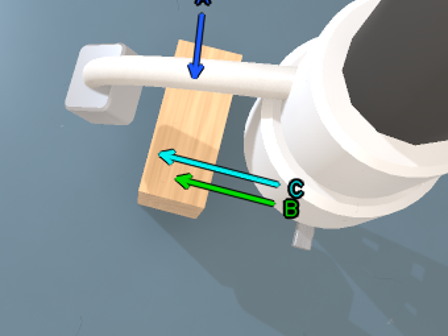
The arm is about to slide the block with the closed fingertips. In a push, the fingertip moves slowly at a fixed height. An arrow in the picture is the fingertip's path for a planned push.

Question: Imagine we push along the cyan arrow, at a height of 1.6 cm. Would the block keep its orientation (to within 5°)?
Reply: No.
